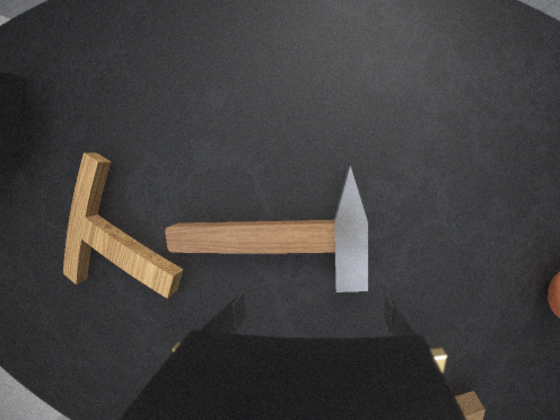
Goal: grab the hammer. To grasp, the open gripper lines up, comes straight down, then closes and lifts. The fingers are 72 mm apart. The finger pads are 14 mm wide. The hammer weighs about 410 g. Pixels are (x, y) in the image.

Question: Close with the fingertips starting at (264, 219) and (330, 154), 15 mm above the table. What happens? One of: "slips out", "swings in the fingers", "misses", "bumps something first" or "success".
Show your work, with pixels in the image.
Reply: Way in: a finger hits the hammer at (268, 226).
Answer: bumps something first
